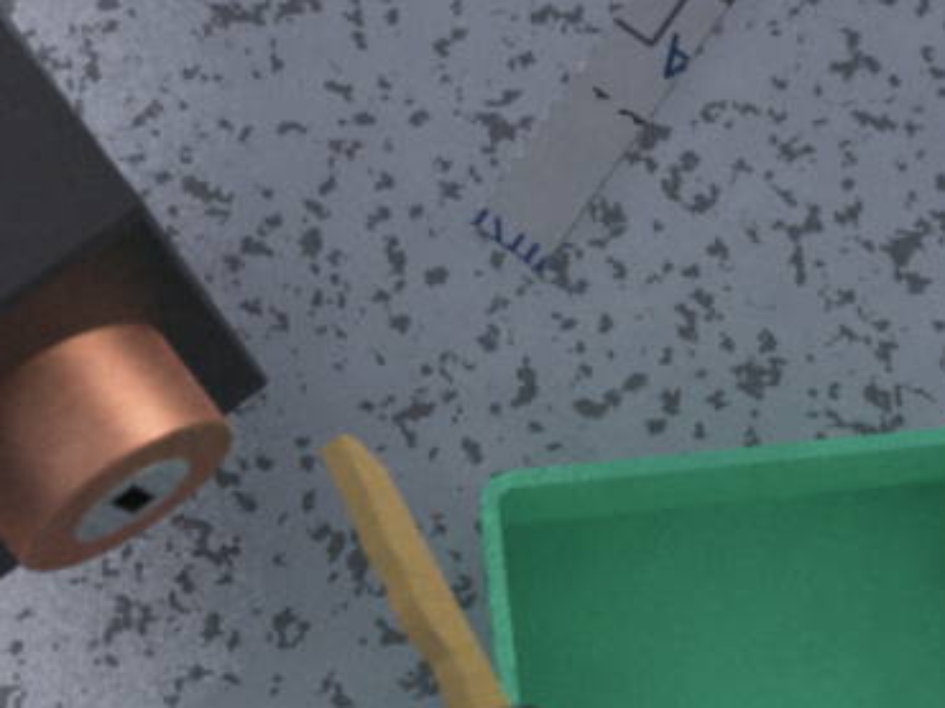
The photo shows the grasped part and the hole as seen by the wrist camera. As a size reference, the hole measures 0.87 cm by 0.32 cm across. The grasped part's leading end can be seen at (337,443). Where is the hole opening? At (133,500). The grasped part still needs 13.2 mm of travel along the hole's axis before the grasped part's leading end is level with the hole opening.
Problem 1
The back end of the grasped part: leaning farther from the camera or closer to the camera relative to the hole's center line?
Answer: Closer

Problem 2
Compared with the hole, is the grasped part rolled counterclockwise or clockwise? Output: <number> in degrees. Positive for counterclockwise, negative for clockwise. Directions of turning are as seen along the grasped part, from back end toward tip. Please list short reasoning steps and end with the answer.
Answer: Across its tip, its midline runs from (327,451) to (347,435)
Matched to the hole, that would run from (325,449) to (349,437)
So it's rolled about 25° counterclockwise
So: 25

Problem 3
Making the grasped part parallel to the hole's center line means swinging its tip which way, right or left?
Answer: Left

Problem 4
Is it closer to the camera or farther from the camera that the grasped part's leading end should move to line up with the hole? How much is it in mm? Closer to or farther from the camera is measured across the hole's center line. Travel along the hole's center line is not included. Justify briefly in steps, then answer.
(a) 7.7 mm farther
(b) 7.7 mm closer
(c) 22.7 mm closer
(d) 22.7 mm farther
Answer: Tip at (337,443), hole at (133,500)
Gap along the axis ≈ 13.2 mm
Pushed straight in, it lands at (248,328)
Its miss has a component of 74.3 px closer to the camera
Scale that way ≈ 3.28 px/mm
Offset = 74.3 / 3.28 = 22.7 mm
So: d
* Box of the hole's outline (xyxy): [107, 484, 156, 515]
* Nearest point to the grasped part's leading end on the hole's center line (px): (208,597)
